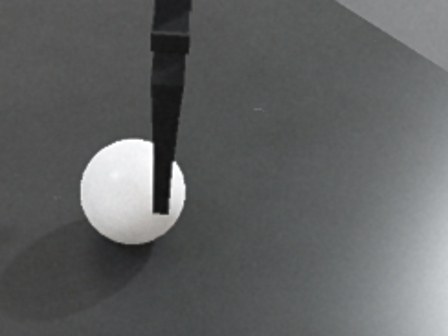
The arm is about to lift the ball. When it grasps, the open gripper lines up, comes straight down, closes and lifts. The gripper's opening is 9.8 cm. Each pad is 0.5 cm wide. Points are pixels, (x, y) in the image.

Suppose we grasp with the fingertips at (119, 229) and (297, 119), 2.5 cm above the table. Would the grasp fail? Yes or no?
Yes
